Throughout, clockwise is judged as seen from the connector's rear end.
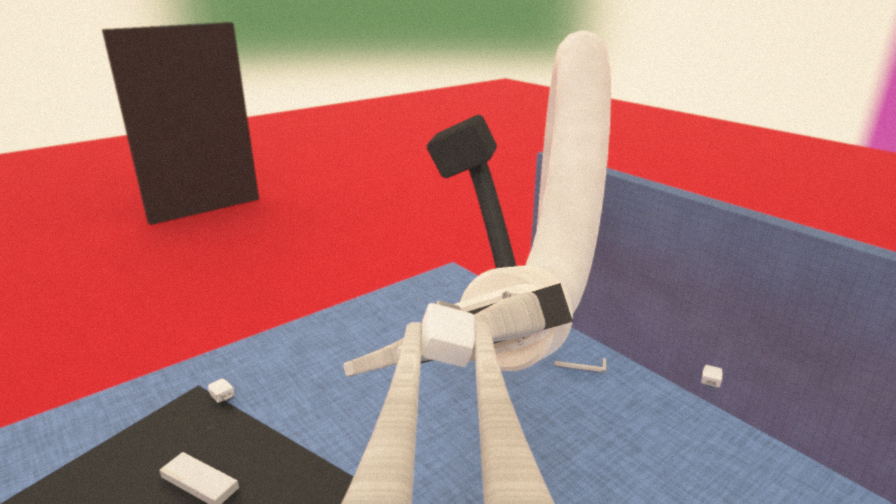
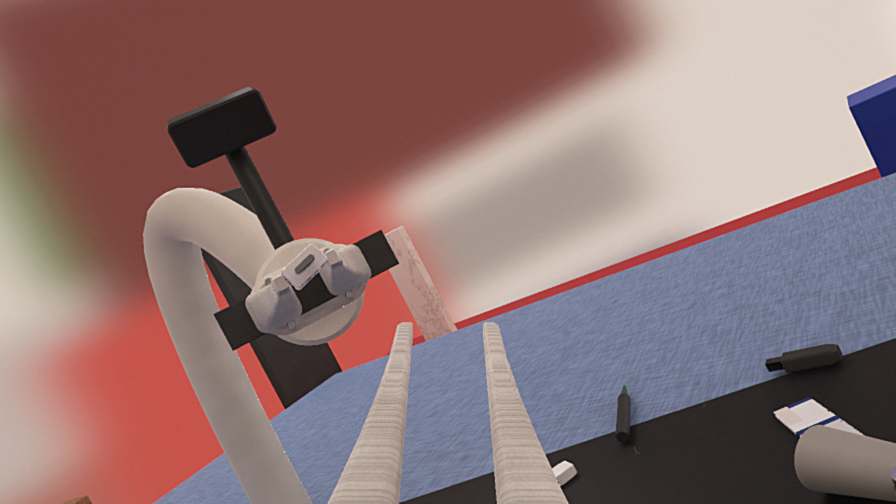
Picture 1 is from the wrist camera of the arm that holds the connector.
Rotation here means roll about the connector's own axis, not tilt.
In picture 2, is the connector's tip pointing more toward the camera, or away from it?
toward
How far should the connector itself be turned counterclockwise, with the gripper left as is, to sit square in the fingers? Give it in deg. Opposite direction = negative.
17.6
